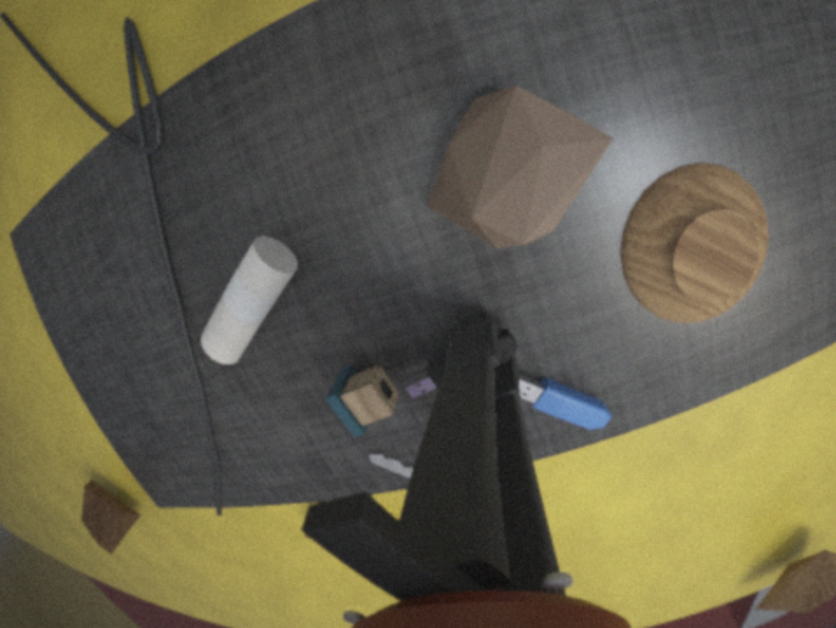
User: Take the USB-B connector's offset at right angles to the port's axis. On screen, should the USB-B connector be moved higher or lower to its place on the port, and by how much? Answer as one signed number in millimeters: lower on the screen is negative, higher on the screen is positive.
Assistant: +3.1 mm
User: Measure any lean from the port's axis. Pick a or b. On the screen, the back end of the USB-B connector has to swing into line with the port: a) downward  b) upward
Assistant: a
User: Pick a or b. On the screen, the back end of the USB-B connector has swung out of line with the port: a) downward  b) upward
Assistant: b
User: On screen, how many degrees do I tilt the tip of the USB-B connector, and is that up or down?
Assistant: 3°, up
